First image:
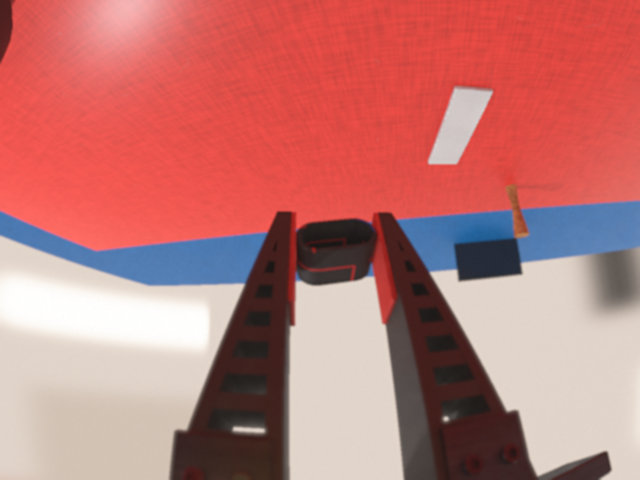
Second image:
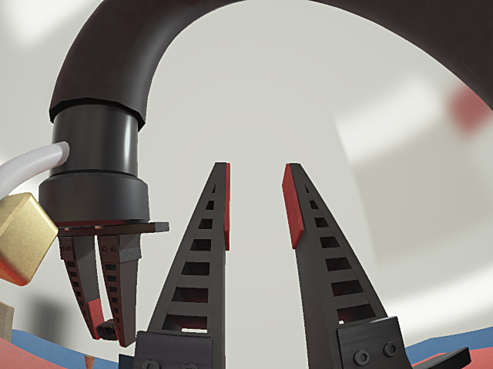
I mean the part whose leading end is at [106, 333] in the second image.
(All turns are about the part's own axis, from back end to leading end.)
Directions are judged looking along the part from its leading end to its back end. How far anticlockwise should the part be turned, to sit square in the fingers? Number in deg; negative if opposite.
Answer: -9
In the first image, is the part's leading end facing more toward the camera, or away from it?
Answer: toward
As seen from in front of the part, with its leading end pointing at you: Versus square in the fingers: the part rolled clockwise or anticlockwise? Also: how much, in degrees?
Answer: anticlockwise, 9°
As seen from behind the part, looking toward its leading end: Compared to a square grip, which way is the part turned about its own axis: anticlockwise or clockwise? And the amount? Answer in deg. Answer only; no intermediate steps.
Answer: clockwise, 9°
